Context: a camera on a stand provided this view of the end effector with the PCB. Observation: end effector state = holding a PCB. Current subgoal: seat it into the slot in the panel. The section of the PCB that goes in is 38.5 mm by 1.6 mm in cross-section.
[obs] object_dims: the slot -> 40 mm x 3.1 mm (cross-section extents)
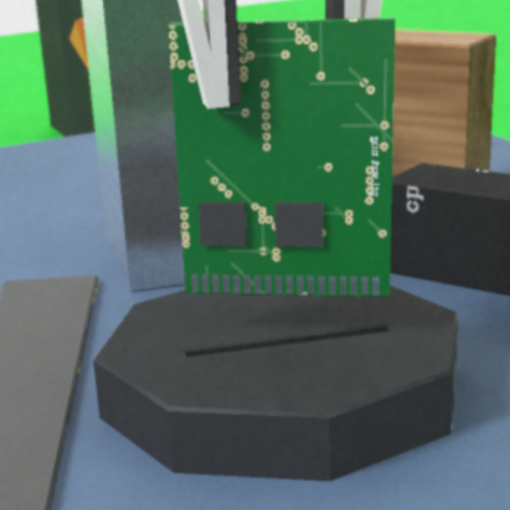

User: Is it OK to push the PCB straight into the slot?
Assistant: Not yet. Turn the PCB 21° counterclockwise, as seen from its tail end. Then guide it straight in.
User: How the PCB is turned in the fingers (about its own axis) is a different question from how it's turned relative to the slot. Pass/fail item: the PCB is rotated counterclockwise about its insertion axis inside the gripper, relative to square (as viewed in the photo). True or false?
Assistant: False
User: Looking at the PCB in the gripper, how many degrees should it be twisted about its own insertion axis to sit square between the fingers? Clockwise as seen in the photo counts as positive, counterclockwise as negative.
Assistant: -21°
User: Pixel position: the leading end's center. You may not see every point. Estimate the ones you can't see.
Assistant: (286, 293)
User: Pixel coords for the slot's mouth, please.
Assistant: (287, 340)
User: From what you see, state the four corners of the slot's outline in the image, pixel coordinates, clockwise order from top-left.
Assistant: (183, 350), (385, 324), (390, 330), (186, 356)
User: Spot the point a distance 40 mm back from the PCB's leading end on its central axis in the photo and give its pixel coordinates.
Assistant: (281, 76)
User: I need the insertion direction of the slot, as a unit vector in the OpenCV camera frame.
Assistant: [0.06, 0.88, 0.47]
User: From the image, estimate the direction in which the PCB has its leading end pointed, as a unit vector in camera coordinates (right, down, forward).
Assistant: [0.05, 0.88, 0.48]
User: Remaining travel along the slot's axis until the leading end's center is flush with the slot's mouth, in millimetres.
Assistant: 9.3 mm
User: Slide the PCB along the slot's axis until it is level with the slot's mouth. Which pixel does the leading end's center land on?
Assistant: (287, 339)
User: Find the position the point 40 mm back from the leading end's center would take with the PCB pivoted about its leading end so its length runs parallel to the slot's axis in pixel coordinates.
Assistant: (279, 76)
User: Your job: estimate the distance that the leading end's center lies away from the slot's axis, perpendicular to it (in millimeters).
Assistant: 0.3 mm
